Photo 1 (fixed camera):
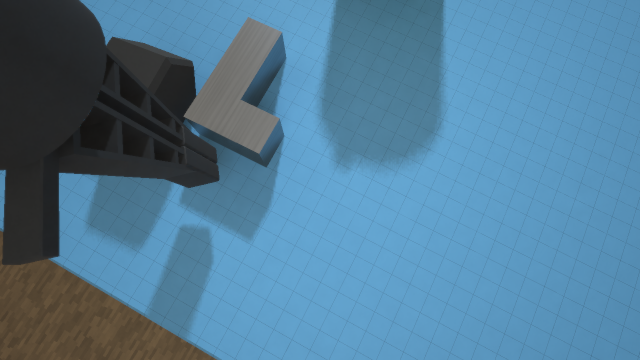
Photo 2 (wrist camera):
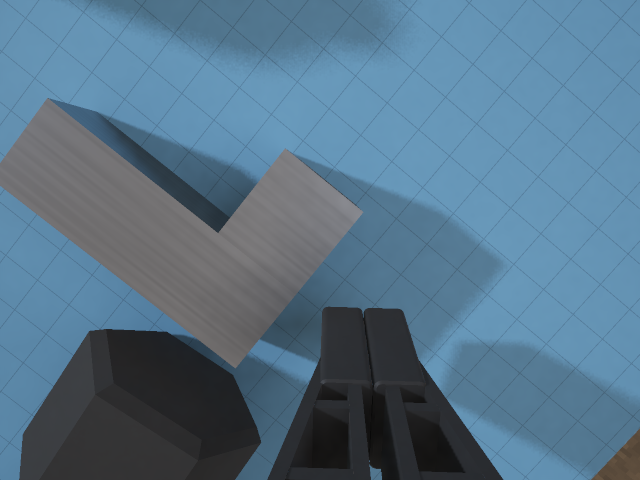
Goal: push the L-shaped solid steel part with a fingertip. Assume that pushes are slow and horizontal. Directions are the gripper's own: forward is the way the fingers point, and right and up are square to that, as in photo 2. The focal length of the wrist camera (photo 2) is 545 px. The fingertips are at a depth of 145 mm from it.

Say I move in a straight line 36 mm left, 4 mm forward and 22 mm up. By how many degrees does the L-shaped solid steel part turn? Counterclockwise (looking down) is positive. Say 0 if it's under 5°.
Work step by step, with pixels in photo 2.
The push goes from [361, 343] to [226, 257].
In photo 2, it goes mostly left.
The center of mass is at [195, 227]. Projected to the push's height, it's at [185, 231].
The push's line passes through the center of mass.
Pushing left, through the center of mass, slides it with almost no turn.
Answer: 0
